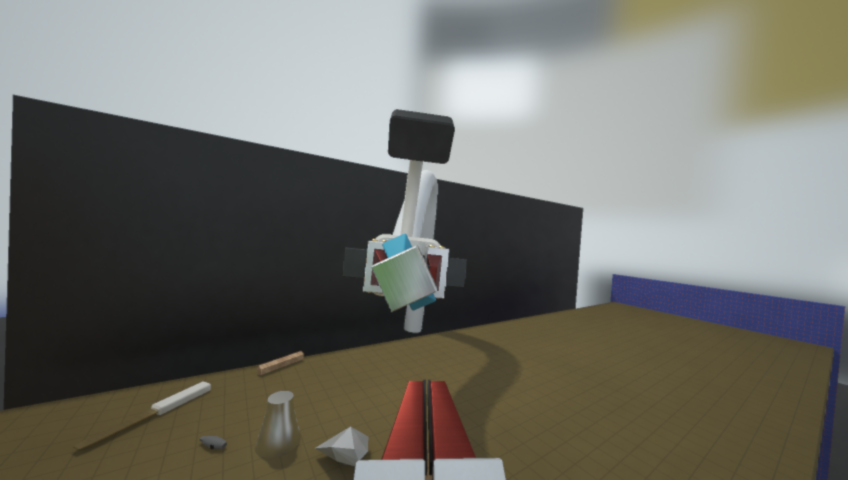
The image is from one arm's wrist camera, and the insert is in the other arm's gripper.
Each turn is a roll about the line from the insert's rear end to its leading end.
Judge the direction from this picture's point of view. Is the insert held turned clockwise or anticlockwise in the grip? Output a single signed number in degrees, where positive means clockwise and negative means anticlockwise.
-30

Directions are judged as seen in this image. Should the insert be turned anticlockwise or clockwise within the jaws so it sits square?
Clockwise

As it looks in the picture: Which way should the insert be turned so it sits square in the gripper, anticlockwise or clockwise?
Clockwise
